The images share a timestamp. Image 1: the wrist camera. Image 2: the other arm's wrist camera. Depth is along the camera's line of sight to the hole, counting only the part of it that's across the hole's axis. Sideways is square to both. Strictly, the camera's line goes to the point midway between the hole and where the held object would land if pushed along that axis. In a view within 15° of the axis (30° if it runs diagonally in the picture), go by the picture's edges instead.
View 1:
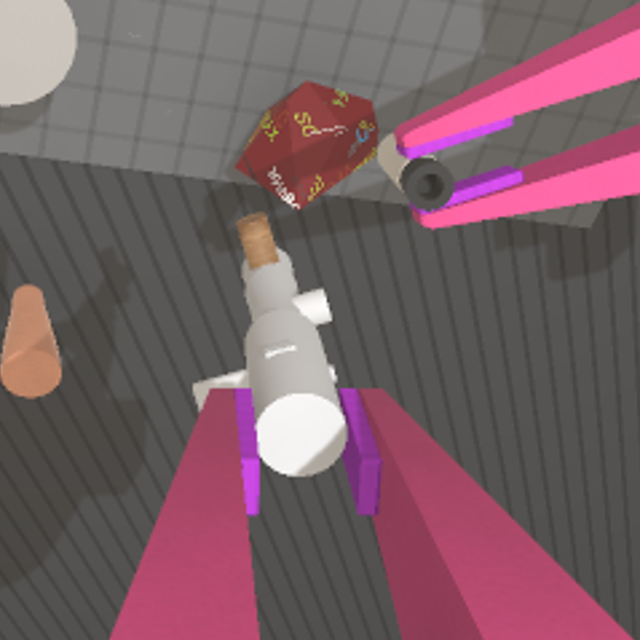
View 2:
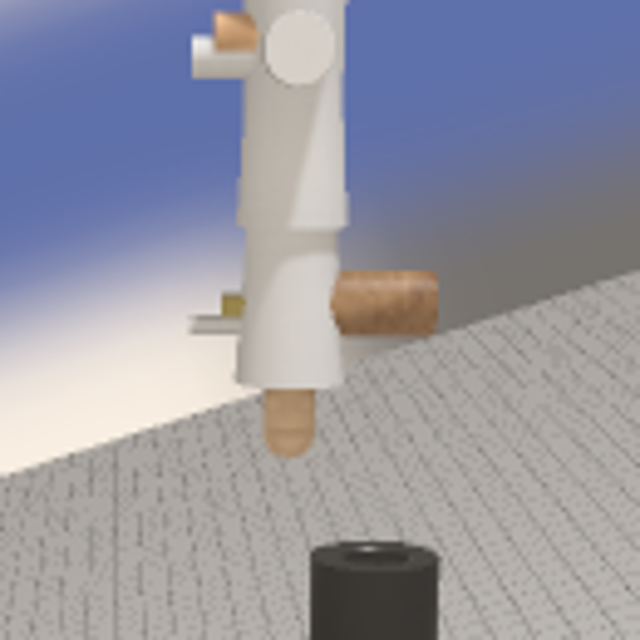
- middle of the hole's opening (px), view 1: x=430, y=187
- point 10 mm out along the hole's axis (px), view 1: x=441, y=199
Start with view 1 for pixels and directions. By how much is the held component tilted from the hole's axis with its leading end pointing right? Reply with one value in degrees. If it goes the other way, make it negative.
0
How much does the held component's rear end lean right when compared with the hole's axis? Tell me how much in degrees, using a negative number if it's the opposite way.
0
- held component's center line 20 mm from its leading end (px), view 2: x=291, y=223
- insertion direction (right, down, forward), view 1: [0.01, -0.39, 0.92]
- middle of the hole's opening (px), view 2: x=375, y=555
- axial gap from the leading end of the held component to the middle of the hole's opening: 0.8 mm
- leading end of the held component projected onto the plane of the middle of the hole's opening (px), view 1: x=265, y=260
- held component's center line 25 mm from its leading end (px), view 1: x=273, y=301
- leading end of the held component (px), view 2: x=288, y=453
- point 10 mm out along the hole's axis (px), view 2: x=378, y=416
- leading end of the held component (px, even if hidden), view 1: x=265, y=261
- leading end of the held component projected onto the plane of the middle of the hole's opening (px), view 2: x=288, y=462
